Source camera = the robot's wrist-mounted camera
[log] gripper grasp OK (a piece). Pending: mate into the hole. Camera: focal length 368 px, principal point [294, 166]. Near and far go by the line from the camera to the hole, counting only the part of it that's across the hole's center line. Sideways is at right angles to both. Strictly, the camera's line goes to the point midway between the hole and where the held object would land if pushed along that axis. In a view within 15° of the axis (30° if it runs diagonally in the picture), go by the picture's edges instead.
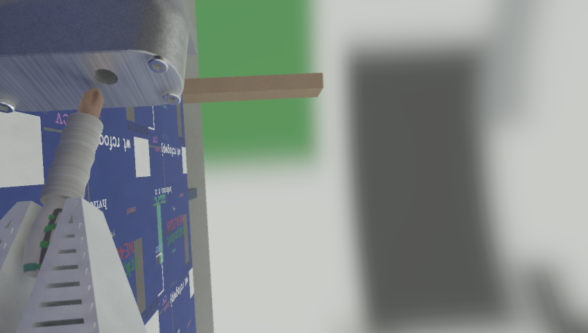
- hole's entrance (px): [105, 77]
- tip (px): [95, 90]
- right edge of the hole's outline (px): [117, 80]
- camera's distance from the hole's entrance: 14.3 cm
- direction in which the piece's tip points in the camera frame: [-0.07, -0.83, 0.55]
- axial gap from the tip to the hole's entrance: 1 mm
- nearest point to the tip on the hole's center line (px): [105, 80]
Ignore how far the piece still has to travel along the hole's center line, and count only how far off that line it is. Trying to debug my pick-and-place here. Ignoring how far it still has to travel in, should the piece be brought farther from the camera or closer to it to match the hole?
Closer
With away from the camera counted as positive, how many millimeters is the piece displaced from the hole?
7 mm
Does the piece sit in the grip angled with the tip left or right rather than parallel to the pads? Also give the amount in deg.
right, 0.3 degrees
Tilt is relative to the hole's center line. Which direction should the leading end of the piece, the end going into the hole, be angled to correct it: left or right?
left
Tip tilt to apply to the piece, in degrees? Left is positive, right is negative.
+2.4°
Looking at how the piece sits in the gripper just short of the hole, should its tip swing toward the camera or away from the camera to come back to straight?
Its tip should swing 3.4° toward the camera.
